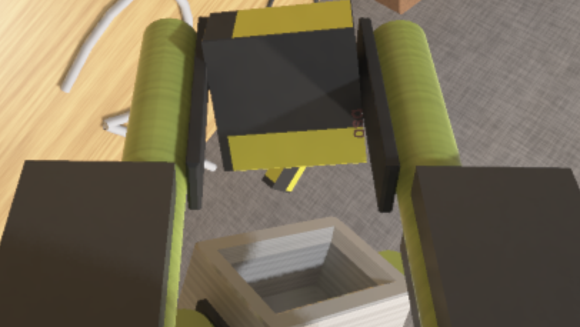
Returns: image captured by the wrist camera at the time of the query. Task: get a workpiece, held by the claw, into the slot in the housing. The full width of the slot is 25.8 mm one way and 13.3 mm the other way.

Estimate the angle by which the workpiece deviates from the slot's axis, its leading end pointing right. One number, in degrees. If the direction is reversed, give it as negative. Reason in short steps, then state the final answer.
Leading end at (295, 149)
20 mm back along its center line: (281, 44)
If it were straight, that would be at (330, 42)
The difference has a component of 44.3 px left
At about 6.19 px/mm, that's 44.3 / 6.19 = 7.2 mm
Its rear end leans asin(7.2 / 20) = 21° that way, so its leading end points right
=> 21

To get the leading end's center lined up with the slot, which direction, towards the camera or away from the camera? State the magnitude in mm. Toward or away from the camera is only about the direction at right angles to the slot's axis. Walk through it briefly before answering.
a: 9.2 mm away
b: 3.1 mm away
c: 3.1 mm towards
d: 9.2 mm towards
Leading end at (295, 149), slot at (308, 265)
Gap along the axis ≈ 22.2 mm
Pushed straight in, it lands at (259, 256)
Its miss has a component of 9.4 px towards the camera
Scale that way ≈ 3.07 px/mm
Offset = 9.4 / 3.07 = 3.1 mm
=> b

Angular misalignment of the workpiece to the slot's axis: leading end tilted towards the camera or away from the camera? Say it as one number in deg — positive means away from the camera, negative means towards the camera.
12

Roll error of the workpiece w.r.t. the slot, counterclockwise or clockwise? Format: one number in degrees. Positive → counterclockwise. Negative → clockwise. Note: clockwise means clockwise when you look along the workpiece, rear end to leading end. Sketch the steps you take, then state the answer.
Across its leading end, its midline runs from (227, 153) to (364, 144)
Matched to the slot, that would run from (240, 179) to (345, 121)
So it's rolled about 41° clockwise
=> -41

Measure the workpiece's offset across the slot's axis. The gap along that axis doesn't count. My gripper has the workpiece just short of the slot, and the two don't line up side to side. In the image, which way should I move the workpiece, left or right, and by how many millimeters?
Right, 8.7 mm

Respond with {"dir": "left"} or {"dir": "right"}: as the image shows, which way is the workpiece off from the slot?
{"dir": "left"}

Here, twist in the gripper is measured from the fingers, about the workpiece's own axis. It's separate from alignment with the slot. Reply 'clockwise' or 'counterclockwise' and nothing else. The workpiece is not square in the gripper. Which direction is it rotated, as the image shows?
clockwise

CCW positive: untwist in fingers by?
+4°

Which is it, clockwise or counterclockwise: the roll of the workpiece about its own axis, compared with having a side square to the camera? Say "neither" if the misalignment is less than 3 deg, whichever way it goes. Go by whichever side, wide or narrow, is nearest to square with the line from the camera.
clockwise

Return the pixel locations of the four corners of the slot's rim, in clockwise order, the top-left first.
(232, 254), (333, 233), (381, 276), (278, 304)

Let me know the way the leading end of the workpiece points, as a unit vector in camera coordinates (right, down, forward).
[0.15, 0.91, 0.39]

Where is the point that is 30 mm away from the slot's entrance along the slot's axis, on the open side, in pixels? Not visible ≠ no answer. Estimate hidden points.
(359, 119)

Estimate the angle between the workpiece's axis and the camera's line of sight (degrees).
57

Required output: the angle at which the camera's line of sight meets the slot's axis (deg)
58

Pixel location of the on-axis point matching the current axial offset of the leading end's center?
(345, 159)
